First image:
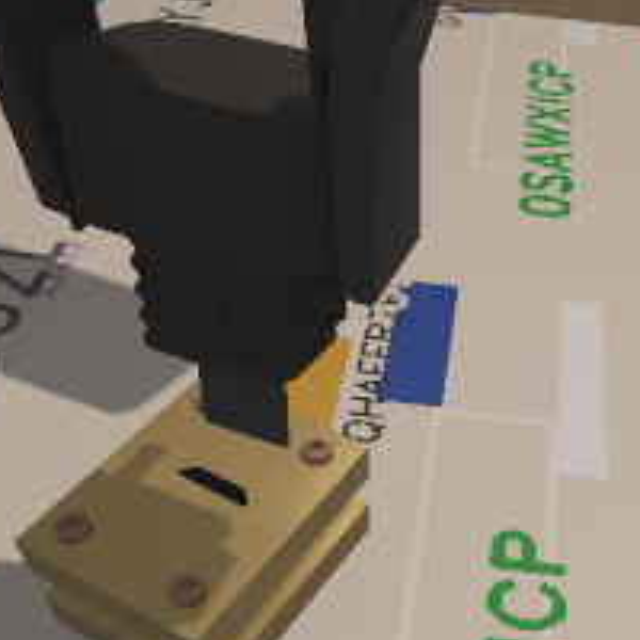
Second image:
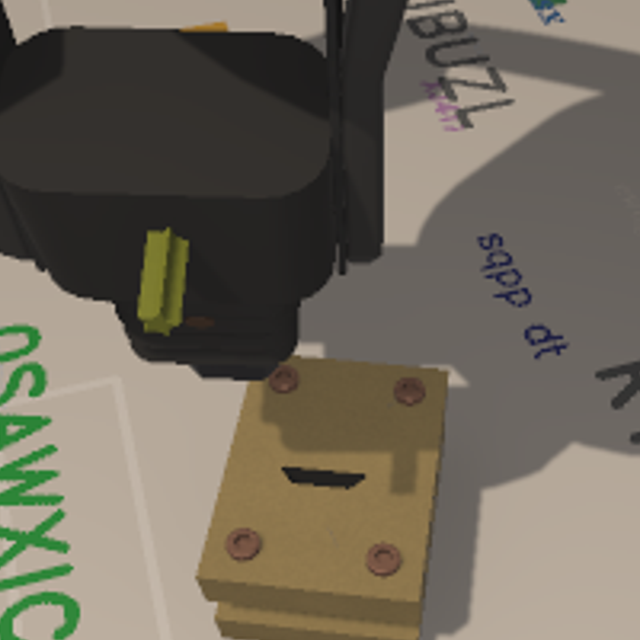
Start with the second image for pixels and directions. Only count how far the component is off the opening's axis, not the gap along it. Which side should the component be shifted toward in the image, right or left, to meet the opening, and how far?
Right, 9.0 mm

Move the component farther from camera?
No

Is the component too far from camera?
Yes

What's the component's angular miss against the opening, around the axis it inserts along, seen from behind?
7.1 degrees counterclockwise

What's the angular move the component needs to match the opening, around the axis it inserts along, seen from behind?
7.1 degrees clockwise

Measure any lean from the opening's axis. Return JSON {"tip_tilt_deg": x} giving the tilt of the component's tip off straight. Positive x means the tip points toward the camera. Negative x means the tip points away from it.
{"tip_tilt_deg": -8.9}
